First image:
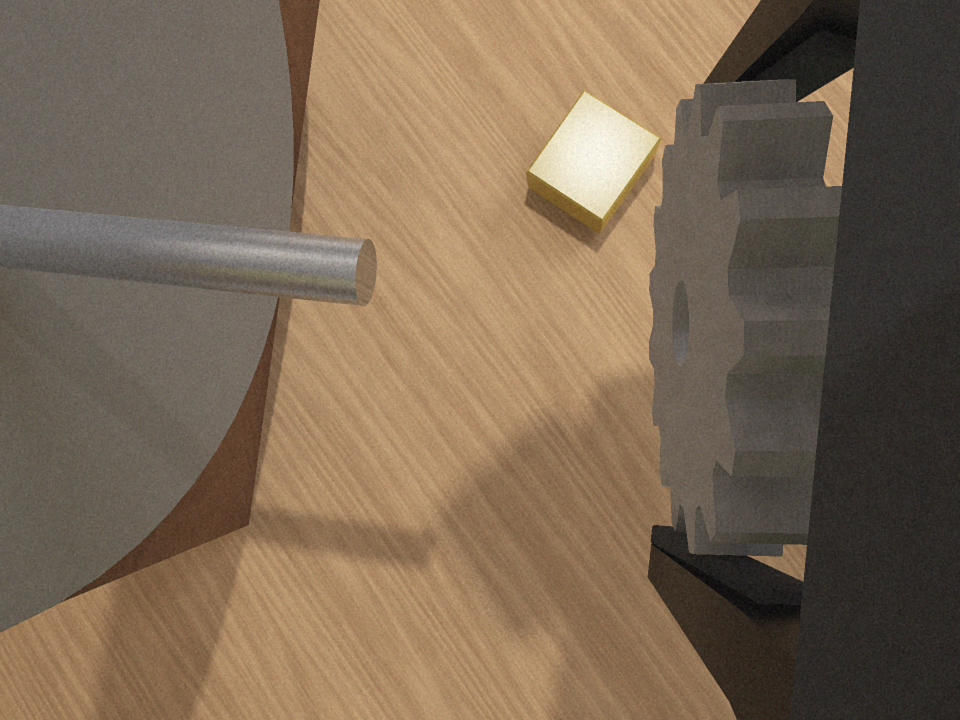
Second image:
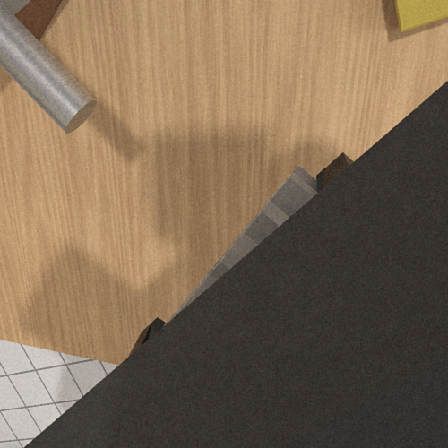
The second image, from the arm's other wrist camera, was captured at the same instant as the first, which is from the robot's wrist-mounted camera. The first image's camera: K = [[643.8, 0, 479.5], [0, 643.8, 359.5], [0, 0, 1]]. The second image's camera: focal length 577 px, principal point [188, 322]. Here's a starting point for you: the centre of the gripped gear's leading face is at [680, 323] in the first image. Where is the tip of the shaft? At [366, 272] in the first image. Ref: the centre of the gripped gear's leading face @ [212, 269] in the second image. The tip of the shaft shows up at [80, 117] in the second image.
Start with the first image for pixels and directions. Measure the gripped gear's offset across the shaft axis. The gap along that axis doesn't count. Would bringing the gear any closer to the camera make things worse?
Yes
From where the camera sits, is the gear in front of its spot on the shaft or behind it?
in front
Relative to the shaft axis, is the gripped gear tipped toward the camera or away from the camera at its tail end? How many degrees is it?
Away, 1°
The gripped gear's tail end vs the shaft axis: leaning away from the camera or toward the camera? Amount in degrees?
Away, 1°
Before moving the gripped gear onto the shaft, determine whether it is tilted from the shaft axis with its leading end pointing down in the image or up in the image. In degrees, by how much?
Down, 7°
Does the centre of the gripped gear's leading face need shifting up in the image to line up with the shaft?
Yes
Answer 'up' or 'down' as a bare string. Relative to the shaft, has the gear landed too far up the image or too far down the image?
down
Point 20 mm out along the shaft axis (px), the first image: [534, 289]
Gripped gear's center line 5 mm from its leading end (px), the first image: [726, 323]
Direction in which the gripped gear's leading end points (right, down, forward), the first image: [-0.99, 0.01, 0.12]
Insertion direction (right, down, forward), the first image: [-0.99, -0.11, 0.13]
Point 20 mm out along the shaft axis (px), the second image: [158, 197]
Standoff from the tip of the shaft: 36.6 mm
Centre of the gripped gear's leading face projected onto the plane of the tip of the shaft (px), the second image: [73, 126]
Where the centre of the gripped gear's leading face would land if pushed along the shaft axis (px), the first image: [363, 290]
